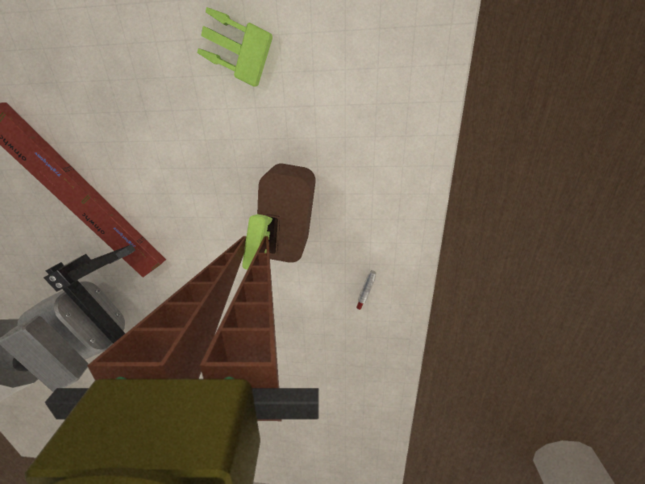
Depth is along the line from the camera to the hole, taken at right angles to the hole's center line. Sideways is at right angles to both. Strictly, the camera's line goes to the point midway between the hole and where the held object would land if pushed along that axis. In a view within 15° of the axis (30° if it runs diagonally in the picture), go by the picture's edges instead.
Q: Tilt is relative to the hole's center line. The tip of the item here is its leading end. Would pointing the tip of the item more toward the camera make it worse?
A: No
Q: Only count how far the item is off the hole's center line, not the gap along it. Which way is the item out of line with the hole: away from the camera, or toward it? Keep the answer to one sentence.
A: It is out of line toward the camera.
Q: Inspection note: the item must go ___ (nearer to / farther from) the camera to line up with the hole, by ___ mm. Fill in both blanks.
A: Farther from, 1.7 mm
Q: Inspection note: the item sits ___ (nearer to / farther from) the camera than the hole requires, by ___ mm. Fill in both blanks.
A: Nearer to, 1.7 mm
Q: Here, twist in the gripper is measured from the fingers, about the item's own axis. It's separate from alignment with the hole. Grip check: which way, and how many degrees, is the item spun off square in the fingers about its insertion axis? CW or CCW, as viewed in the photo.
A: CW 10°
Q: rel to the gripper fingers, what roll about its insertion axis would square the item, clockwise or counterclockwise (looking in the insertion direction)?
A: counterclockwise
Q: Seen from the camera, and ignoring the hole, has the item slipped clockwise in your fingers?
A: Yes
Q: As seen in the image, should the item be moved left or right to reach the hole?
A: Right
